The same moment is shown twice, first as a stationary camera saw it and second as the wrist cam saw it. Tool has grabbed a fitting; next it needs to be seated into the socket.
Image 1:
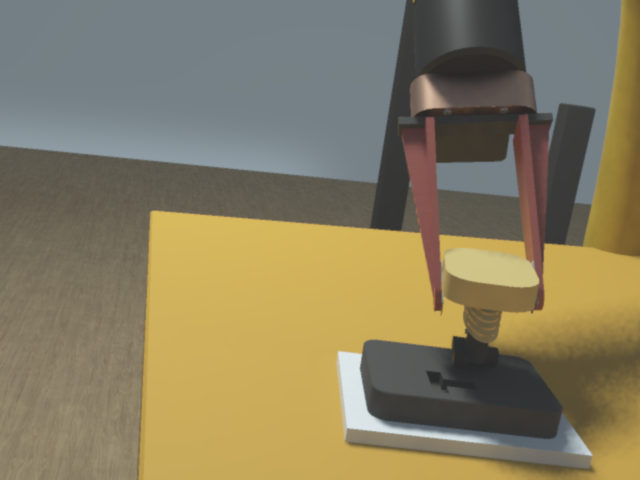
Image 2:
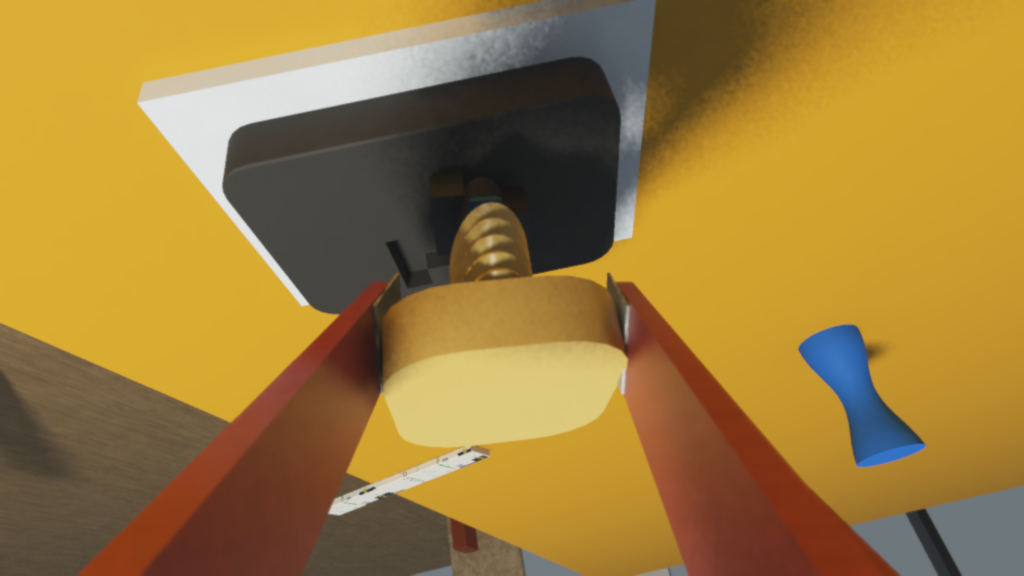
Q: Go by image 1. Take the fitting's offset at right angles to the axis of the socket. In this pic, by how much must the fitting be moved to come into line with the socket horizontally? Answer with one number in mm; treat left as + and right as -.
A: +9 mm
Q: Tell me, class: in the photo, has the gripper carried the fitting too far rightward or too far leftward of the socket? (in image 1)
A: It has carried it too far rightward.
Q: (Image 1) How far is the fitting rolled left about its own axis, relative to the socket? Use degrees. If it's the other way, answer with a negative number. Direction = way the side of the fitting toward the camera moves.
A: 9
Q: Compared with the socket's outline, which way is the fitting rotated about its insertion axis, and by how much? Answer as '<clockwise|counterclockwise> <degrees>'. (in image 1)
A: clockwise 9
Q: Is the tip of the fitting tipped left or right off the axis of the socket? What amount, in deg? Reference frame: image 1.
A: Right, 2°
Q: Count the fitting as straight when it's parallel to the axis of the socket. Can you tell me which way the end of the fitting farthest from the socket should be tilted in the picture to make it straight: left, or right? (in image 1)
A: Right
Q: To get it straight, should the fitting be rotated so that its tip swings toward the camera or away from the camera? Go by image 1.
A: Toward the camera
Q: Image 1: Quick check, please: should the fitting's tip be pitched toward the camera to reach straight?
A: Yes
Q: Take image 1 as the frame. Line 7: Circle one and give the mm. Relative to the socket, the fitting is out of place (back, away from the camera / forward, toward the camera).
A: Back, away from the camera, 30 mm
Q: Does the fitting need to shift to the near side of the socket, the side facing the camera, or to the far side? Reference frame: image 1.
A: near
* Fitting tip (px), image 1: [473, 362]
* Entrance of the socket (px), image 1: [452, 383]
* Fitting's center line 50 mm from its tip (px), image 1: [487, 280]
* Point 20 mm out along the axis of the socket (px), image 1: [459, 348]
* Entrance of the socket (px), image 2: [437, 258]
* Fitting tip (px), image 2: [478, 197]
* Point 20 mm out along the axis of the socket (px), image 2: [444, 313]
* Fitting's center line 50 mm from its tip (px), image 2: [500, 369]
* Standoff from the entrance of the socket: 2 mm
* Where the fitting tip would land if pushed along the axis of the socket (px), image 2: [477, 190]
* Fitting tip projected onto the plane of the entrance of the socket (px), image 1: [472, 366]
